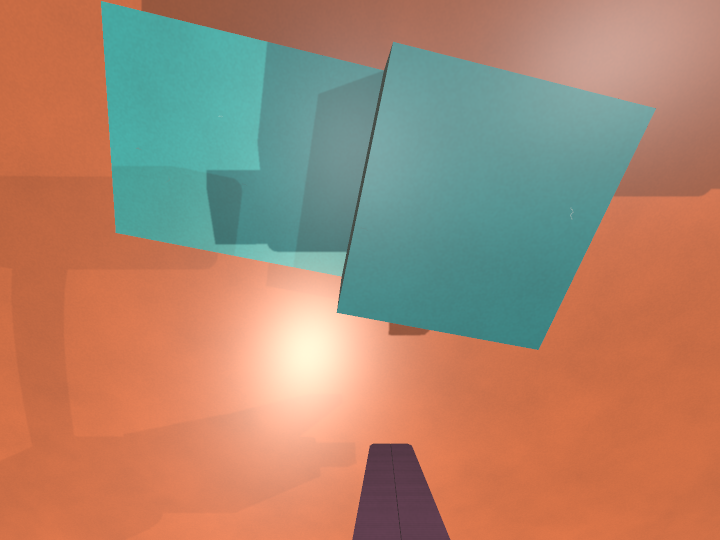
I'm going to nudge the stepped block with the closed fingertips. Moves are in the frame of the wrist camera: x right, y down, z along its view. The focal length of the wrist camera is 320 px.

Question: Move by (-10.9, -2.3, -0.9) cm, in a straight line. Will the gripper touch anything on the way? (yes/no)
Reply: no

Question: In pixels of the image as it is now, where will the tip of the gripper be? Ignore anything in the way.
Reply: (27, 387)

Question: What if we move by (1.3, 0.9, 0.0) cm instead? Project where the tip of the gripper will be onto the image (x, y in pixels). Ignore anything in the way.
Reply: (431, 475)
